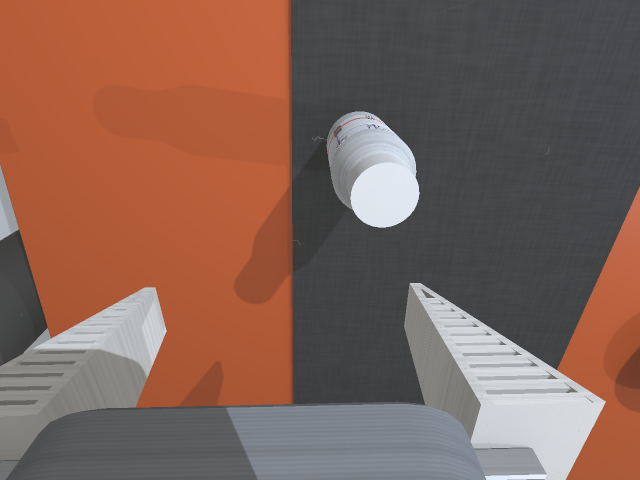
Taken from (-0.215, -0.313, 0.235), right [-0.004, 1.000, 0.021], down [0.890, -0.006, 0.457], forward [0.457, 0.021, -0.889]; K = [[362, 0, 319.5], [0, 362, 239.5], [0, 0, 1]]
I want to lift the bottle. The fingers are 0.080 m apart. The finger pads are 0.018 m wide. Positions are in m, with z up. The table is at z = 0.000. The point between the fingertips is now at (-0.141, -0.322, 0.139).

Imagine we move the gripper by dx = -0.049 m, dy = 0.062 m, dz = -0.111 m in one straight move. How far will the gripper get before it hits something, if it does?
About 0.117 m
